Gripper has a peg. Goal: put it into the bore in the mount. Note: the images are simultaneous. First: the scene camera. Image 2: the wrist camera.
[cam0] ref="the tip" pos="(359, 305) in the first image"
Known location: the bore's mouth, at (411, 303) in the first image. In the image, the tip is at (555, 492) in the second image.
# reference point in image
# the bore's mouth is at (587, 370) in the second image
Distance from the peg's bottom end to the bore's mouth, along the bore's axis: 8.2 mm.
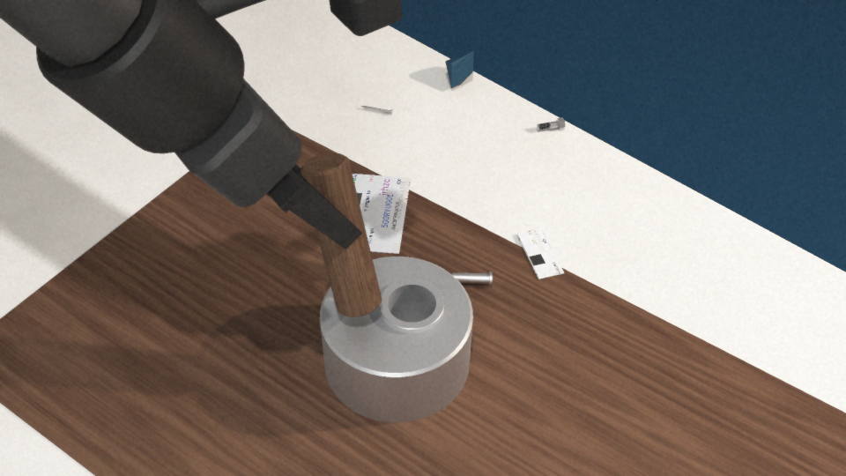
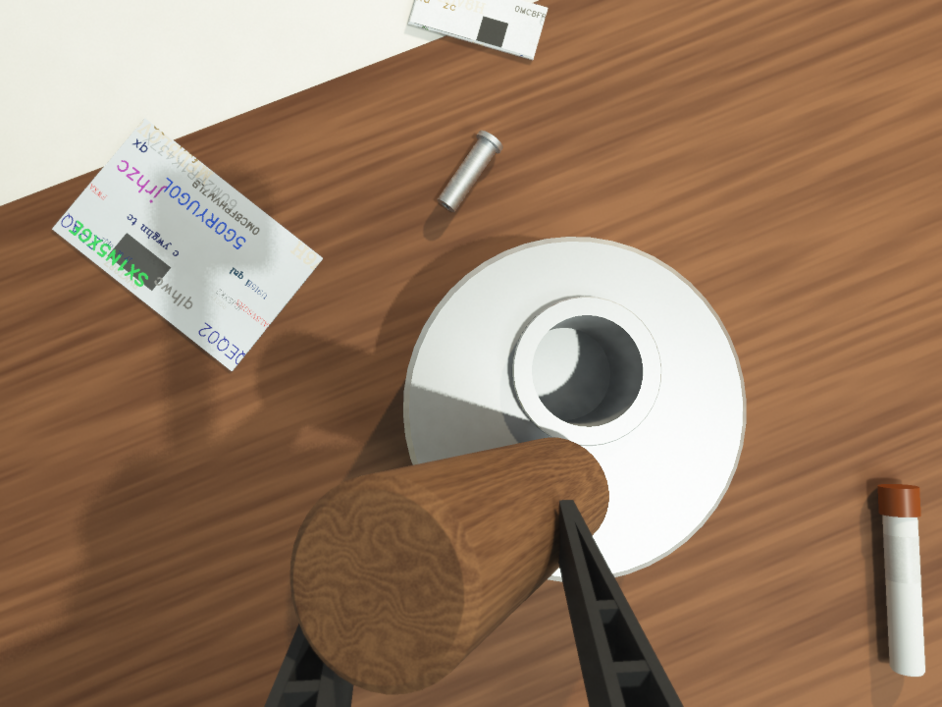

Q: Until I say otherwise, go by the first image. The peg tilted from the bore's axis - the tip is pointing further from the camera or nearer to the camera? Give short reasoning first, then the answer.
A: If it were straight, the peg would be seen about 39° from end-on
It's seen about 59° from end-on
Its rear end leans 59 - 39 = 20° further from the camera, so its tip points nearer to the camera
=> Nearer
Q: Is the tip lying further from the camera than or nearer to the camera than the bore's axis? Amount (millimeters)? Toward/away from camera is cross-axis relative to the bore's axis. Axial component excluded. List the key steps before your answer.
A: Tip at (359, 305), bore at (411, 303)
Gap along the axis ≈ 8.2 mm
Pushed straight in, it lands at (360, 313)
Its miss has a component of 8.8 px nearer to the camera
Scale that way ≈ 1.17 px/mm
Offset = 8.8 / 1.17 = 7.5 mm
=> Nearer, 7.5 mm
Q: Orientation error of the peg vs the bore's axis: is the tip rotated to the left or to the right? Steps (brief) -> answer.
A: Tip at (359, 305)
50 mm back along its center line: (343, 240)
If it were straight, that would be at (356, 255)
The difference has a component of 13.8 px to the left
At about 1.59 px/mm, that's 13.8 / 1.59 = 8.7 mm
Its rear end leans asin(8.7 / 50) = 10° that way, so its tip points to the right
=> Right
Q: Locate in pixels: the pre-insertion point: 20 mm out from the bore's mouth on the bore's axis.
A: (411, 283)
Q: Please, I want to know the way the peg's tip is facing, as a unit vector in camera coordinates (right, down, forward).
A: [0.18, 0.87, 0.47]
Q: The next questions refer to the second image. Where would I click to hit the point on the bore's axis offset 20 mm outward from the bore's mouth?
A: (601, 368)
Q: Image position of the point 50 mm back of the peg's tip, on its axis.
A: (499, 521)
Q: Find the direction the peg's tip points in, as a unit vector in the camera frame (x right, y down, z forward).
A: [0.35, 0.06, 0.93]
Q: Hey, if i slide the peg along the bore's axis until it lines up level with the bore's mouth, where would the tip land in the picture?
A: (551, 487)
